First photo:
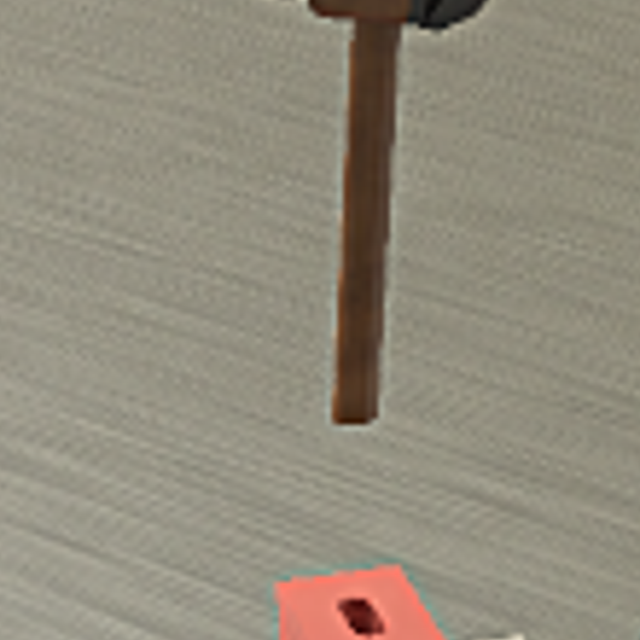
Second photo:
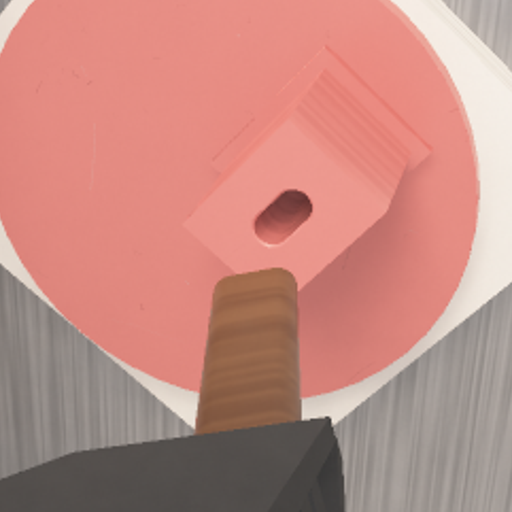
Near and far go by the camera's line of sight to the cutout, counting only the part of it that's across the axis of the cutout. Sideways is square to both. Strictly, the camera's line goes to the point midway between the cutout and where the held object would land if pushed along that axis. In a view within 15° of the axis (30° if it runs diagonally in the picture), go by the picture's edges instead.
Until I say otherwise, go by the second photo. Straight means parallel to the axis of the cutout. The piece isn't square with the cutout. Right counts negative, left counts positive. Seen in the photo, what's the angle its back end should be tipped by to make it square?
10°
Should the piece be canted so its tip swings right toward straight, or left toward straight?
Right
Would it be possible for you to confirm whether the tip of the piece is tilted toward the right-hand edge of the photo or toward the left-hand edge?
It is tilted toward the left-hand edge.
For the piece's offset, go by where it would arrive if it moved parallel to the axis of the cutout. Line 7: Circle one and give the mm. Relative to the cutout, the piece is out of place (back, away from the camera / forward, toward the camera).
Forward, toward the camera, 5.4 mm
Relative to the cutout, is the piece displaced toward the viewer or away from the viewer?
Toward the viewer
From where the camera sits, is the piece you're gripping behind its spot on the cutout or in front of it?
In front
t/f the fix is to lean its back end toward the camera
false
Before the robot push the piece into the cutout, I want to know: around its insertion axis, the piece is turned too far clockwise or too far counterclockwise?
Too far clockwise
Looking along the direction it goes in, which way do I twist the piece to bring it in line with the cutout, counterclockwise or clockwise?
Twist it 37° counterclockwise.
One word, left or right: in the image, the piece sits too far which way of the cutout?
right
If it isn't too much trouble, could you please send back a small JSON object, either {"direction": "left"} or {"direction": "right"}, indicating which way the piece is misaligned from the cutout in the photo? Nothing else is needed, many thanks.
{"direction": "right"}
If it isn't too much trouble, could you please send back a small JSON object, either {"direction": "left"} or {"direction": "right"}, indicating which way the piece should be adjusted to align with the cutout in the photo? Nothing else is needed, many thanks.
{"direction": "left"}
